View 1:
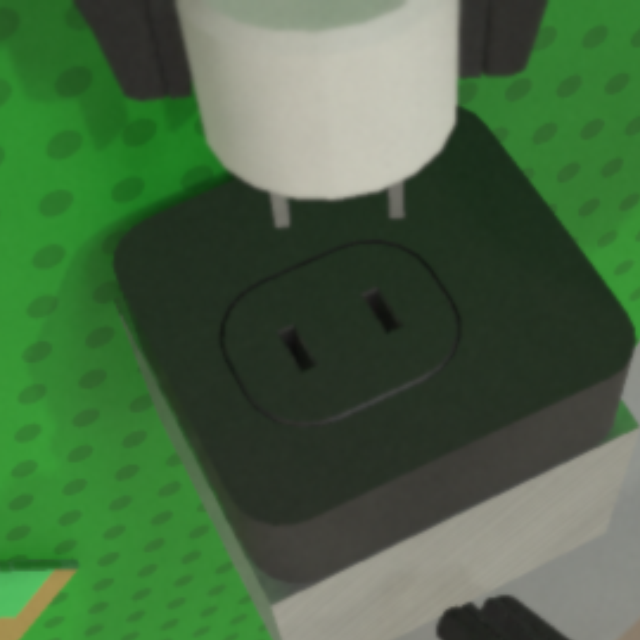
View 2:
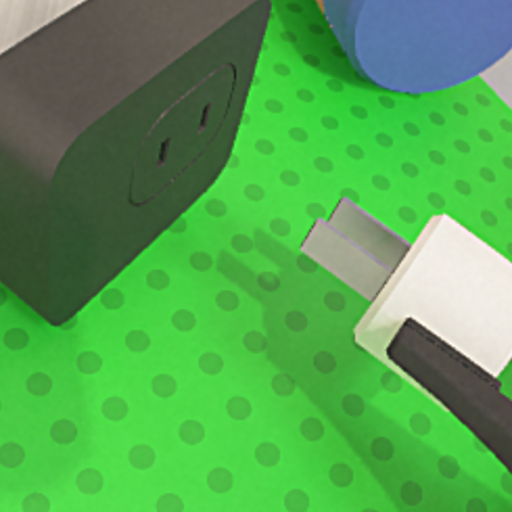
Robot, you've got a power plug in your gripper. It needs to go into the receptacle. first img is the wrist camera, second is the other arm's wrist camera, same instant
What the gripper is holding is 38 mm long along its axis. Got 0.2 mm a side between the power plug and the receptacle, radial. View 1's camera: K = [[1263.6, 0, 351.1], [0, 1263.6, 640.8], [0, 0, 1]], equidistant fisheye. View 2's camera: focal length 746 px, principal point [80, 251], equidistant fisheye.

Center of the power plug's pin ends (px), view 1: [338, 202]
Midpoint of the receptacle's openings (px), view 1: [339, 328]
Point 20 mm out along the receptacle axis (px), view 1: [329, 240]
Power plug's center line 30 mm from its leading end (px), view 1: [319, 9]
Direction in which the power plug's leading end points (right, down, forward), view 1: [0.05, 0.32, 0.95]
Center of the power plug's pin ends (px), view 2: [321, 220]
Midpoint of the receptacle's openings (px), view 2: [184, 135]
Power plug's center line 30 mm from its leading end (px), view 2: [462, 324]
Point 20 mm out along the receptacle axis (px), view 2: [272, 195]
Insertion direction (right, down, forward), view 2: [-0.74, -0.58, 0.35]
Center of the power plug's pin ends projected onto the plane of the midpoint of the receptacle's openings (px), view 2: [185, 127]
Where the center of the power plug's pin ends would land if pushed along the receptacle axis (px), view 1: [351, 341]

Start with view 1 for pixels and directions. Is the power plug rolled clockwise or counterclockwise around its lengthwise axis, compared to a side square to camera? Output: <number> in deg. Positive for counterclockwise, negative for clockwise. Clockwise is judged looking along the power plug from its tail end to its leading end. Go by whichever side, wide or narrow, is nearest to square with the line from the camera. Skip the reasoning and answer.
-1.1

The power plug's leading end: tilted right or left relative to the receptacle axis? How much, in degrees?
0.0°

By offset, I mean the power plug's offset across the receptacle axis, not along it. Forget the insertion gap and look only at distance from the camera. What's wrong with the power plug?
Too close to the camera.

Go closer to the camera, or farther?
Farther.

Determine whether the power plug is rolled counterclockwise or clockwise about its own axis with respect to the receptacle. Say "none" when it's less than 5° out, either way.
Clockwise

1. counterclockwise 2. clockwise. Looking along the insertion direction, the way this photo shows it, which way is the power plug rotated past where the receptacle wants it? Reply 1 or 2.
2
